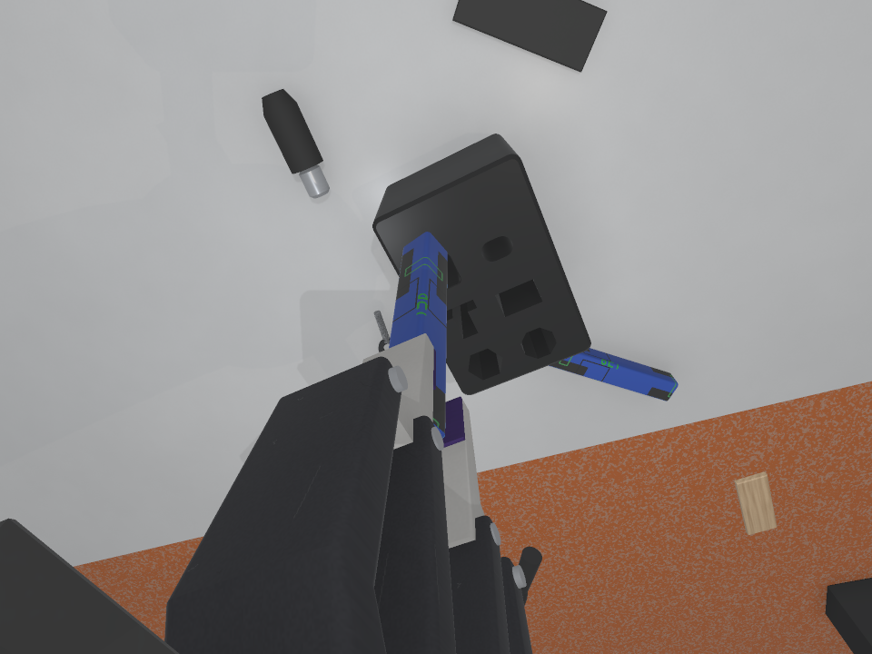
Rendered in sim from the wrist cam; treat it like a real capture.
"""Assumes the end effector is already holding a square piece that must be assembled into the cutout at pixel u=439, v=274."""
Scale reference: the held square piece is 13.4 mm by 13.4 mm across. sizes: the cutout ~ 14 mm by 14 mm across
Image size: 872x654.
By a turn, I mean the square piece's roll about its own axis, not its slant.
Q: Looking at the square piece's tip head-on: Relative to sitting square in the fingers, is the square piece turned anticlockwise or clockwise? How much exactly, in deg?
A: Clockwise, 12°

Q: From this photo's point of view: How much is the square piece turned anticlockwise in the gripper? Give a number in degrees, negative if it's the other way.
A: 12
